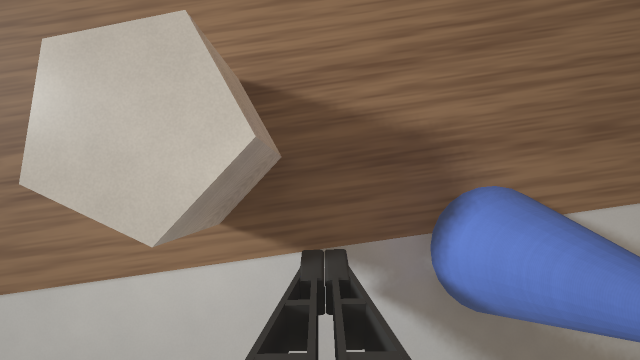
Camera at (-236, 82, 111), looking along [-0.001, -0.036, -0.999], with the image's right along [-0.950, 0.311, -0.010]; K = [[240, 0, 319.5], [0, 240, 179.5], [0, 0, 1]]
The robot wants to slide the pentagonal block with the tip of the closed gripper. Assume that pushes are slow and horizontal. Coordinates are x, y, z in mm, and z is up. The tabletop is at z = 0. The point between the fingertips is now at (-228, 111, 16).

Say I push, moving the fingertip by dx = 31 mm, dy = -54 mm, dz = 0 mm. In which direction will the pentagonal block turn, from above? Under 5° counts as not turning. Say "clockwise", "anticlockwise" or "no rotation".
no rotation

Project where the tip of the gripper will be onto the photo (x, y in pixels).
(209, 161)
